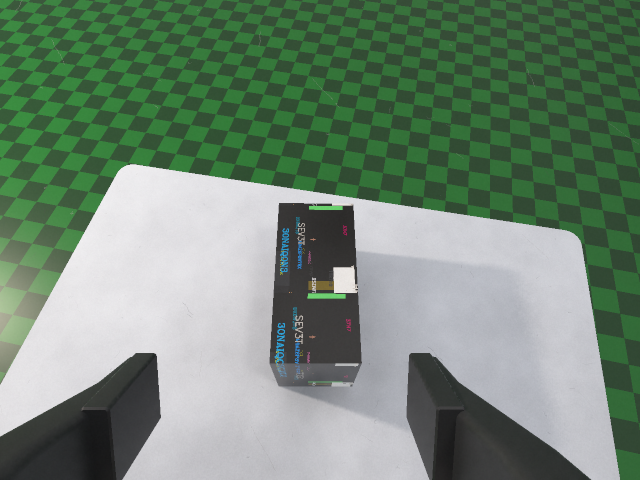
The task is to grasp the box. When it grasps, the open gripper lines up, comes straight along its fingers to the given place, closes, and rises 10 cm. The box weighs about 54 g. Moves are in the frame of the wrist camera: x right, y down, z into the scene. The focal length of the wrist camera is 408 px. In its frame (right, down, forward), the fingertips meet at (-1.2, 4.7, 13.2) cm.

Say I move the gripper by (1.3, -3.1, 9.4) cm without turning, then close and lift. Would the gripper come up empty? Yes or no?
No

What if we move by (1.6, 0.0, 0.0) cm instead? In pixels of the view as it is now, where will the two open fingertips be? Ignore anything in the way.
(207, 386) and (455, 385)
